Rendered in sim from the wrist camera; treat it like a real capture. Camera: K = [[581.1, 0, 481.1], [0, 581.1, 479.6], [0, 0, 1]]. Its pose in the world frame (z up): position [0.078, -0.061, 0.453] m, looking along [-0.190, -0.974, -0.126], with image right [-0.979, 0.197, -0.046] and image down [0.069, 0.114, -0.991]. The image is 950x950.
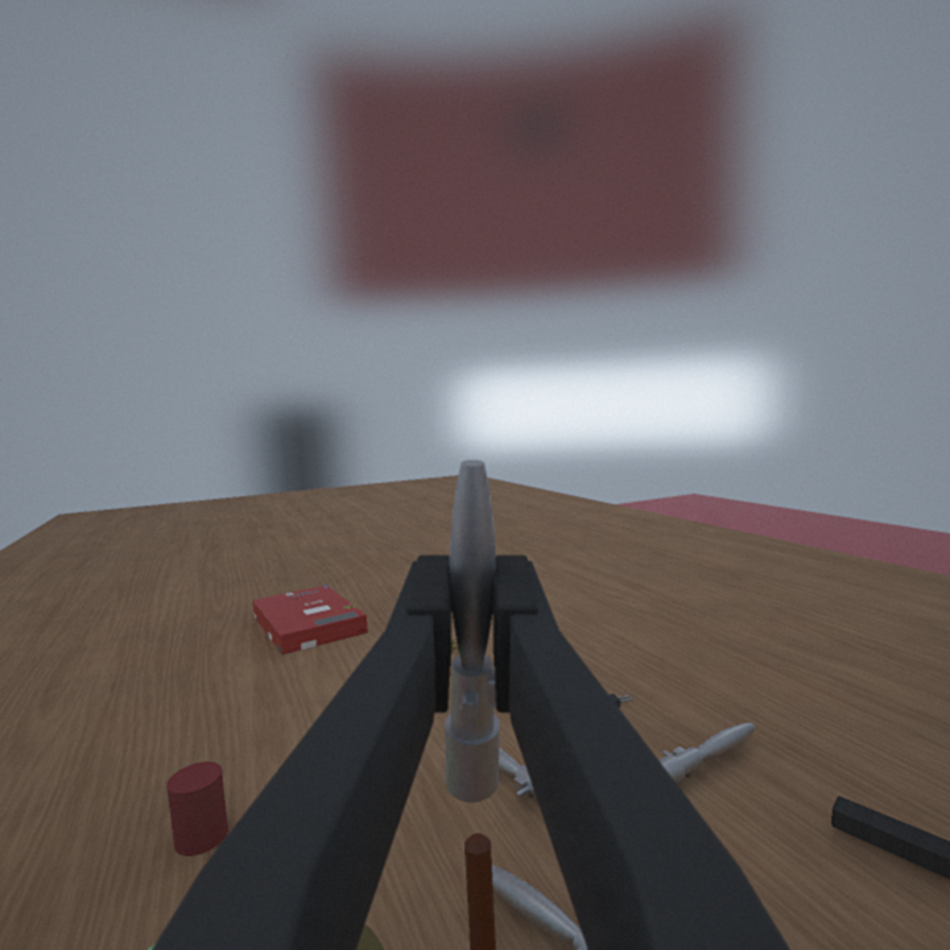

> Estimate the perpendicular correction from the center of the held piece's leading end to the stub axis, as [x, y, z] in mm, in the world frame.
[-0.7, -1.3, 0.0]
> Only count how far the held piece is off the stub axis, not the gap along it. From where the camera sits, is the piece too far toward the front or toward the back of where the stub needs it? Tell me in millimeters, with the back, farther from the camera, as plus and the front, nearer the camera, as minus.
-1.4 mm
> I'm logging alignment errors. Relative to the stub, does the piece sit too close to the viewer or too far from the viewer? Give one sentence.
It sits too close to the viewer.
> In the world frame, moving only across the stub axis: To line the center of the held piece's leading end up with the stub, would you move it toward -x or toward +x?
-x
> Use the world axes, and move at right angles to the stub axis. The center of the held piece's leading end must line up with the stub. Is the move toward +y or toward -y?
-y
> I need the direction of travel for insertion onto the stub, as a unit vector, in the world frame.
[0.00, 0.00, -1.00]
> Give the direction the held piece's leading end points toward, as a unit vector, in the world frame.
[0.01, -0.19, -0.98]
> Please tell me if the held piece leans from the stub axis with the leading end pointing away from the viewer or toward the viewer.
away
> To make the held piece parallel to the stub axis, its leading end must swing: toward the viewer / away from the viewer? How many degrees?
11° toward
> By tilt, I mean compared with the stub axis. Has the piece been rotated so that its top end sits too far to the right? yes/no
yes
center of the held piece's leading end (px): (472, 781)
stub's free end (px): (477, 838)
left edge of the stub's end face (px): (470, 838)
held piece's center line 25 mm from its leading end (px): (472, 684)
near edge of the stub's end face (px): (477, 843)
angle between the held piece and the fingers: 90°
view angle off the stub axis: 51°
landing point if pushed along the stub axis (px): (475, 842)
